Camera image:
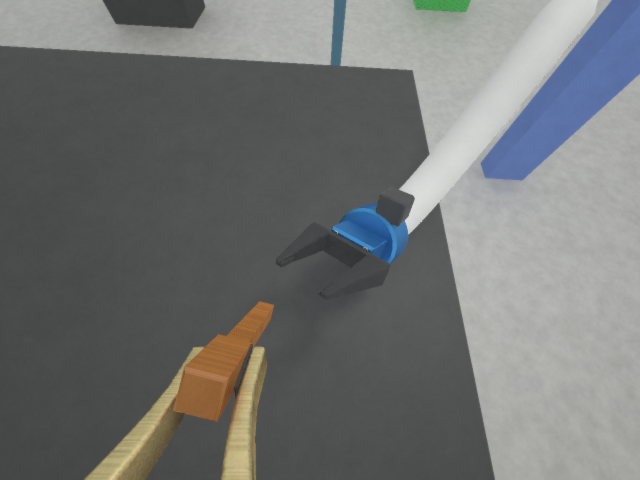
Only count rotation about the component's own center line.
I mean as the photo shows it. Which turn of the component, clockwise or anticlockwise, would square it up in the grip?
anticlockwise
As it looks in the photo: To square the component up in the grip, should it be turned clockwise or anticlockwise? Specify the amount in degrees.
14.4° anticlockwise
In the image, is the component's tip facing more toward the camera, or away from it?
away
